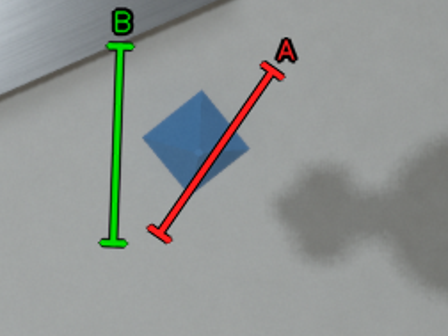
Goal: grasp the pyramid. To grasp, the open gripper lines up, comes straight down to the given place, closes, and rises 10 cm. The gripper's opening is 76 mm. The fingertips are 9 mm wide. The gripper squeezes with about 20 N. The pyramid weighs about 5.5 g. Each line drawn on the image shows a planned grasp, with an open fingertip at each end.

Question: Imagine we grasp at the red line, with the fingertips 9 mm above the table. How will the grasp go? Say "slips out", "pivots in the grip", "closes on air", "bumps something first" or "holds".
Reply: slips out
